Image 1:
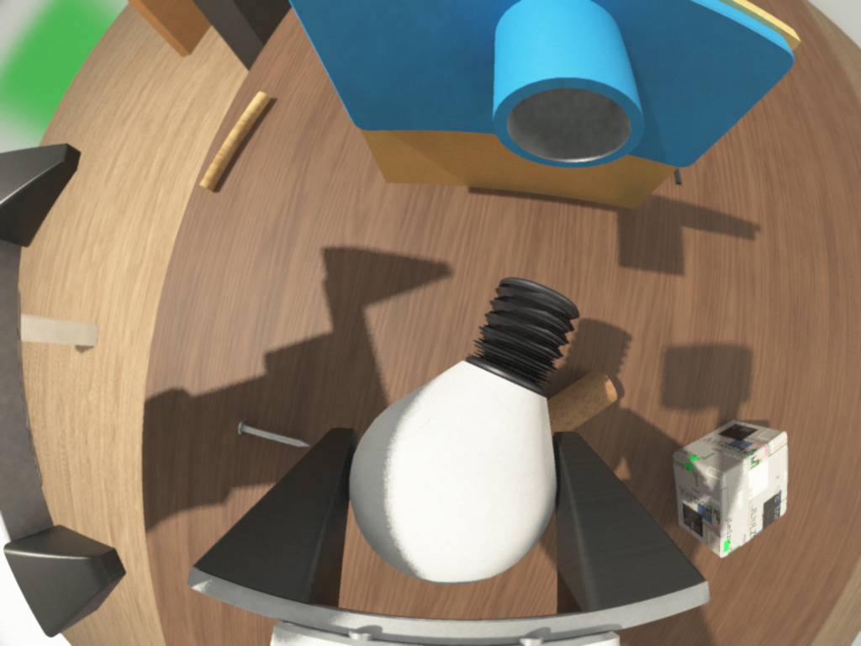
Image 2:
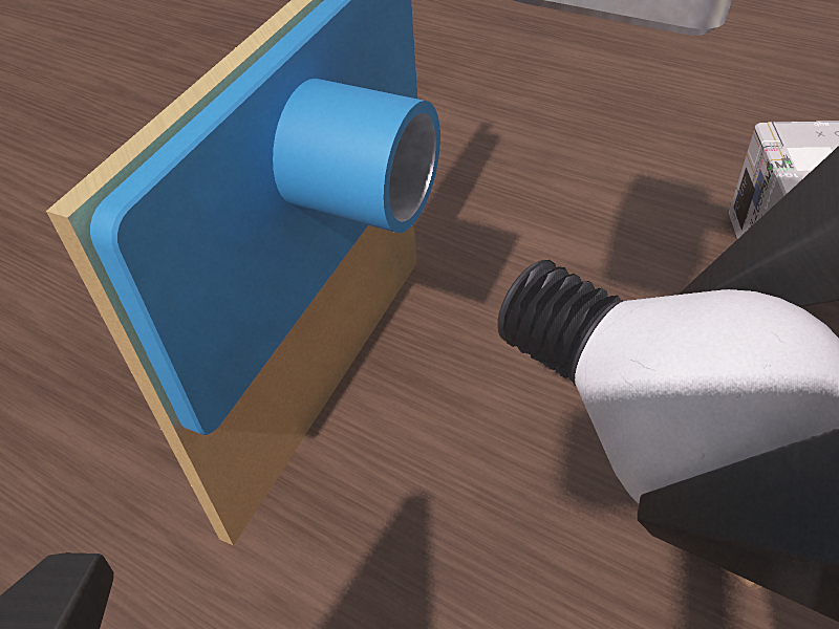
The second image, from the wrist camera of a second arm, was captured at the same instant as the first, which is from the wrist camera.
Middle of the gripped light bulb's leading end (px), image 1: x=540, y=296
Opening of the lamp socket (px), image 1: x=569, y=129
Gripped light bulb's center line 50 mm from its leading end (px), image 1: x=468, y=455
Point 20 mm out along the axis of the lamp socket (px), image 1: x=573, y=211
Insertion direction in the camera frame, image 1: [0.11, -0.99, 0.08]
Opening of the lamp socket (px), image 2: x=413, y=168
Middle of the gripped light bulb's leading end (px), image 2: x=524, y=299
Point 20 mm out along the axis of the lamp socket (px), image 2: x=488, y=185
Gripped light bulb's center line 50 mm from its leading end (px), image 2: x=689, y=393
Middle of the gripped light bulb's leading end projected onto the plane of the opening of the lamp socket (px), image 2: x=423, y=271
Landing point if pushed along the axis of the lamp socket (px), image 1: x=543, y=199
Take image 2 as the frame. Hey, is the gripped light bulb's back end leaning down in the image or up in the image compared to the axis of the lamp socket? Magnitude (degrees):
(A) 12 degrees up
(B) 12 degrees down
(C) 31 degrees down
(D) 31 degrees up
B
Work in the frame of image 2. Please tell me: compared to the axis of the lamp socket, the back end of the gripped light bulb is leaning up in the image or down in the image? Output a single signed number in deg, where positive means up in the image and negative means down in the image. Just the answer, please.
-12
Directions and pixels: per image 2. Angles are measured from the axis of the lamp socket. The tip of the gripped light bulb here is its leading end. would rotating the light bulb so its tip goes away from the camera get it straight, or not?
no
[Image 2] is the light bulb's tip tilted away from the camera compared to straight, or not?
yes
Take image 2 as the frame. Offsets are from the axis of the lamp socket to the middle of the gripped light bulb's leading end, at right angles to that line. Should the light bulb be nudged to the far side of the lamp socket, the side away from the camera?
No
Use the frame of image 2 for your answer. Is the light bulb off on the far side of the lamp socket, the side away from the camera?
Yes
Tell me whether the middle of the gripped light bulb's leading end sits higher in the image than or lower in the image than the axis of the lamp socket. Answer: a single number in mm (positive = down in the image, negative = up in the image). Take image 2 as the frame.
25.9
